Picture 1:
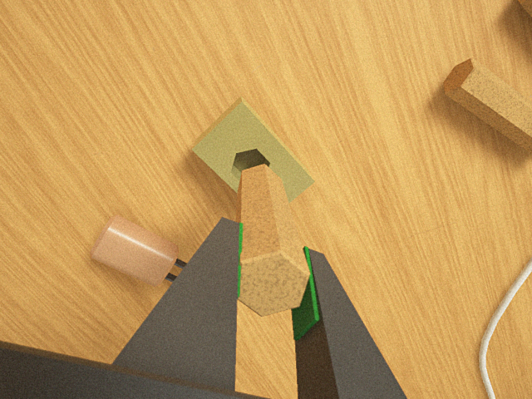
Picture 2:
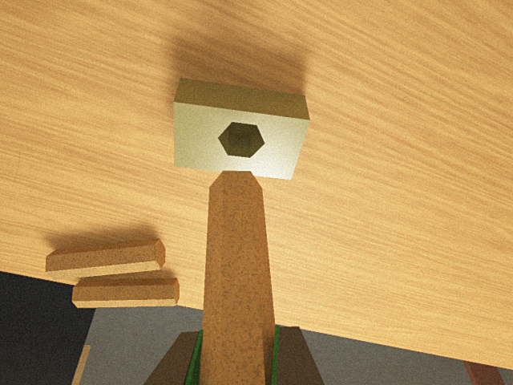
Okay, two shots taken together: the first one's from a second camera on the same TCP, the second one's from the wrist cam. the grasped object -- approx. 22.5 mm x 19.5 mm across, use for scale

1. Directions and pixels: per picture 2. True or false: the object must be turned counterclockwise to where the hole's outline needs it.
False
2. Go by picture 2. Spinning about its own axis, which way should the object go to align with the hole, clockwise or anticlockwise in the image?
It should go clockwise.
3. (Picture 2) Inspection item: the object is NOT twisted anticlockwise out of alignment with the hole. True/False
False
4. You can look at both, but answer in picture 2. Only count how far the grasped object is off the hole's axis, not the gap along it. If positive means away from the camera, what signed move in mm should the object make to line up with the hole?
-2.5 mm
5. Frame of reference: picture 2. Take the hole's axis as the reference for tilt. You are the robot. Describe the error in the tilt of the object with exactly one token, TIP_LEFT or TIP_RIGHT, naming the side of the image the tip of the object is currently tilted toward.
TIP_LEFT
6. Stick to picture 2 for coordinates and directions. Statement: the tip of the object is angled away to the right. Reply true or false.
false
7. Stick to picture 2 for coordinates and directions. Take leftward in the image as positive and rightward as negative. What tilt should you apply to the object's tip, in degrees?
-3°
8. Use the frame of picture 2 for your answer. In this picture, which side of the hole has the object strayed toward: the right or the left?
It has strayed toward the left.
